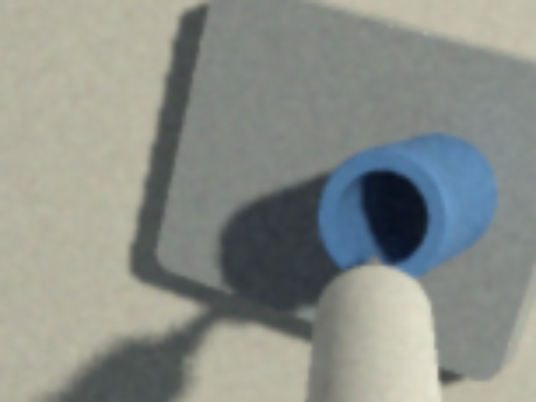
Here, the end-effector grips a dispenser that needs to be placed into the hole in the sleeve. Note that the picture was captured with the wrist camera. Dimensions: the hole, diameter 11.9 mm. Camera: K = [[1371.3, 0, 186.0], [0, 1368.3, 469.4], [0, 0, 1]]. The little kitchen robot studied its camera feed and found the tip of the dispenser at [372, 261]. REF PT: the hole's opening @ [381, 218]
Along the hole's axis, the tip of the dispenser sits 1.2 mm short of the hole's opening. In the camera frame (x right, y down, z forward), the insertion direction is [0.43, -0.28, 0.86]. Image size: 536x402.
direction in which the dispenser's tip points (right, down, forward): [0.12, -0.45, 0.89]
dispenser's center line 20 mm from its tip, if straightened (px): [315, 289]
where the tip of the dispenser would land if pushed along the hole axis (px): [375, 260]
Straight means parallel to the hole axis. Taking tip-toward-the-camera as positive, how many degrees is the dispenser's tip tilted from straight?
-13 degrees
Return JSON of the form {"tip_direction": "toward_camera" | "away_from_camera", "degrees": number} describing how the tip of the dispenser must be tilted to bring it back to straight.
{"tip_direction": "toward_camera", "degrees": 13}
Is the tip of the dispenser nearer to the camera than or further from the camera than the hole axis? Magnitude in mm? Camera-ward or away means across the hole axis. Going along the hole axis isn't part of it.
2.7 mm further
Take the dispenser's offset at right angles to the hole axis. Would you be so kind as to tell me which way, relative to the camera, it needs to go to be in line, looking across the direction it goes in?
Toward the camera
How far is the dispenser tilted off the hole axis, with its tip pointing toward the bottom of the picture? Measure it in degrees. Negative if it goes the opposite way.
-16
